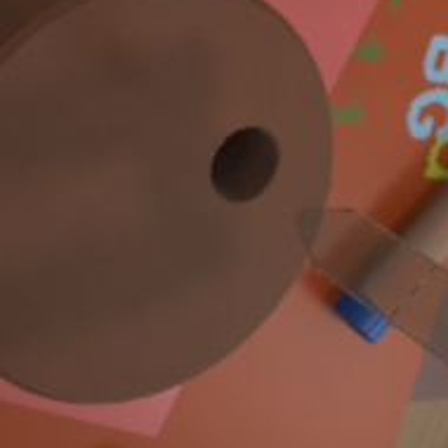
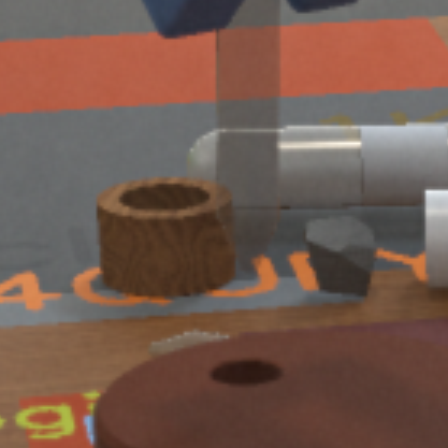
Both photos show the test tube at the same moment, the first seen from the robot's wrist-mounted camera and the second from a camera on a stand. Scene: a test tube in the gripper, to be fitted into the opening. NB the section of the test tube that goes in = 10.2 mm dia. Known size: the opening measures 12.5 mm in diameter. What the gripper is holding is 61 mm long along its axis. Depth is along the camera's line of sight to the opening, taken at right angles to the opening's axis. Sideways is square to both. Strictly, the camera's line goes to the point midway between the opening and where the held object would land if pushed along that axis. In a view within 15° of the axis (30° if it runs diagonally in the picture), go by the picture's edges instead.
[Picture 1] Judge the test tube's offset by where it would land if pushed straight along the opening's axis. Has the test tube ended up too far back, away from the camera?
No
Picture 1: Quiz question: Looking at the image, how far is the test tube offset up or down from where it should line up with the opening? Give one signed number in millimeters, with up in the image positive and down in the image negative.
-1.7 mm
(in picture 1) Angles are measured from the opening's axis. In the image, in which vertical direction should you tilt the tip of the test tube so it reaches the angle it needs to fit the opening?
Down
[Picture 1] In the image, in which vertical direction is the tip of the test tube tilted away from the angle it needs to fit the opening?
Up
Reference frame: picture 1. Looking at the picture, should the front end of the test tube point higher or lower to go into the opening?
lower
